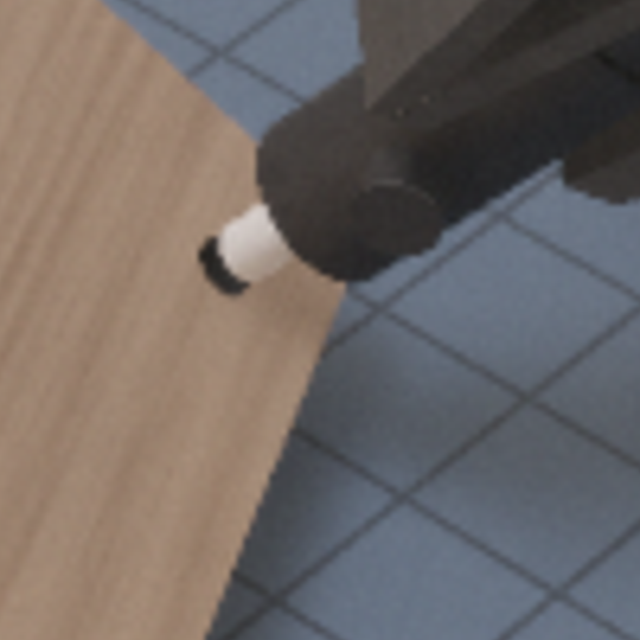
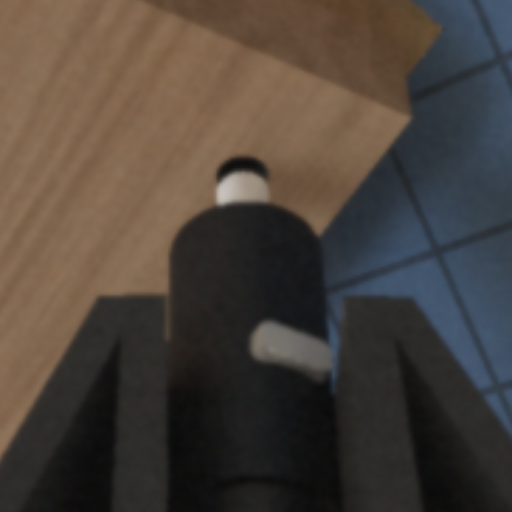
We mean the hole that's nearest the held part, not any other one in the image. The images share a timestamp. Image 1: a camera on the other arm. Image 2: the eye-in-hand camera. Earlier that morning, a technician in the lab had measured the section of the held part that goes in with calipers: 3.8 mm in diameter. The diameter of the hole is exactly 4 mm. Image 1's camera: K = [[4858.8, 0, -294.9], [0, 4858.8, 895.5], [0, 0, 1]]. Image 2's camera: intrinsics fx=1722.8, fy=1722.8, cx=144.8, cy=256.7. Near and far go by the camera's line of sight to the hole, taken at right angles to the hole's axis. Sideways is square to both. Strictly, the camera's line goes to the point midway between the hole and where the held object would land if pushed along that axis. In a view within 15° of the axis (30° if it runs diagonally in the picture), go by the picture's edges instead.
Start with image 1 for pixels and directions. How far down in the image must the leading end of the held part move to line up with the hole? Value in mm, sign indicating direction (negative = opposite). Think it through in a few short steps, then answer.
Tip at (242, 254), hole at (224, 267)
Gap along the axis ≈ 1.7 mm
Pushed straight in, it lands at (224, 267)
Its miss has a component of 0.0 px up in the image
Scale that way ≈ 16.65 px/mm
Offset = 0.0 / 16.65 = 0.0 mm
Answer: 0.0
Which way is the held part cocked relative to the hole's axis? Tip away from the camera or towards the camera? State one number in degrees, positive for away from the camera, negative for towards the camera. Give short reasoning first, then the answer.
If it were straight, the held part would be seen about 51° from end-on
It's seen about 51° from end-on
Its tail end leans 51 - 51 = 0°
Answer: 0
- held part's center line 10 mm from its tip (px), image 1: (355, 179)
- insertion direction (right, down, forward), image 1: [-0.58, 0.34, 0.74]
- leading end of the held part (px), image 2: (243, 190)
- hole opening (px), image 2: (242, 176)
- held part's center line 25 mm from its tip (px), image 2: (252, 447)
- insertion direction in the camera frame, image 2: [0.02, -0.68, 0.73]
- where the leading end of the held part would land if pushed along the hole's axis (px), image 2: (242, 176)
